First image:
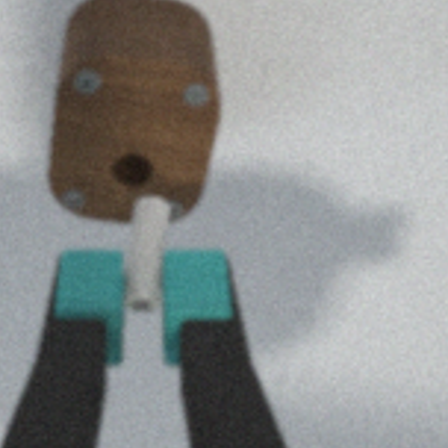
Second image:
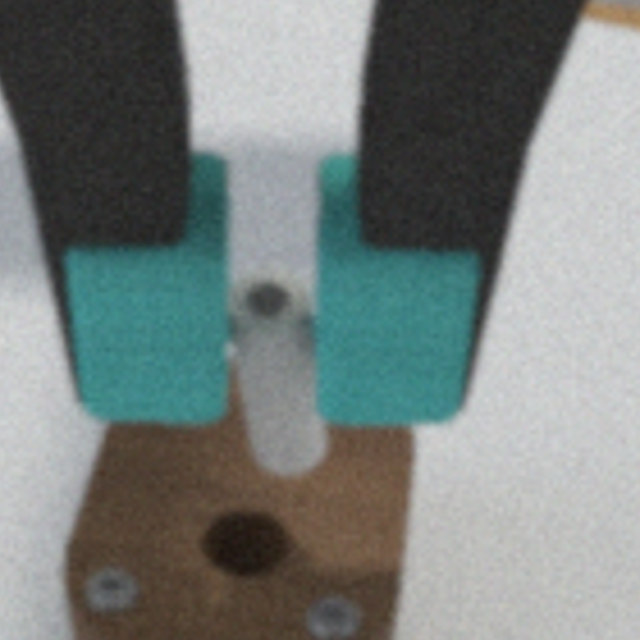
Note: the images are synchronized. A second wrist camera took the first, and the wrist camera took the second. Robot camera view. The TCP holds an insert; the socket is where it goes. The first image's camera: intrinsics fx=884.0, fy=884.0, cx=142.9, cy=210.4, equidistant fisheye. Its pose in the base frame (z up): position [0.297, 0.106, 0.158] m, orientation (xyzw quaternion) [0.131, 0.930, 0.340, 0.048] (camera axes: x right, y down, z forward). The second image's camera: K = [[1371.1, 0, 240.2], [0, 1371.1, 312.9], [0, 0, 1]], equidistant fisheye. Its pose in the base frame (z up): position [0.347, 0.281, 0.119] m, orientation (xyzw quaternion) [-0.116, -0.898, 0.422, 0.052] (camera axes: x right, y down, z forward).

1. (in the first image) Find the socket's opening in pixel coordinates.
(132, 170)
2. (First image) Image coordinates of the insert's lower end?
(152, 207)
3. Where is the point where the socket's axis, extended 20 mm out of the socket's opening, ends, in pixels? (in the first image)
(131, 241)
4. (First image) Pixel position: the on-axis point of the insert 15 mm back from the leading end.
(144, 278)
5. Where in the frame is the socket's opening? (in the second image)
(246, 542)
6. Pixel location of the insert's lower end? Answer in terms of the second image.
(289, 443)
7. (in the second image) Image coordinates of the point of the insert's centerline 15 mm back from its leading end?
(273, 340)
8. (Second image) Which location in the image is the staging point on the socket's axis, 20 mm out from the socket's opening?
(245, 377)
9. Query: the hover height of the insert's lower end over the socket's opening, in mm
11.8 mm
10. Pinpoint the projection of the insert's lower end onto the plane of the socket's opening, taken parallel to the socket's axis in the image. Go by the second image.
(286, 536)
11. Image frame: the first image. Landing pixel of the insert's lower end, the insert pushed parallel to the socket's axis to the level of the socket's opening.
(151, 166)
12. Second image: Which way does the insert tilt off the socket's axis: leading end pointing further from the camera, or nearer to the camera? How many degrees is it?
further, 14°
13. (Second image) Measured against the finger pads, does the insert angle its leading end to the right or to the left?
right
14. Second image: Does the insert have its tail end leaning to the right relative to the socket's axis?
no
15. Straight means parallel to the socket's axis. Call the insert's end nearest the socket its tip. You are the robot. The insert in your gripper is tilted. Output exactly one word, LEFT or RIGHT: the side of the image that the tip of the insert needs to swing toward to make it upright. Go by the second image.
LEFT
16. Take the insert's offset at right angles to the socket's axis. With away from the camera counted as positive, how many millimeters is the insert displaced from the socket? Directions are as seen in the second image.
0.8 mm
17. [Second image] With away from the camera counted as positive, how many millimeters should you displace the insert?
-0.8 mm
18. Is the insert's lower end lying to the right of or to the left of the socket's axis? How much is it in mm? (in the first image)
right, 3.6 mm
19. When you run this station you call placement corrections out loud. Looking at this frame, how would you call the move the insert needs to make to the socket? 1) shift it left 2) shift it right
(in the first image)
1
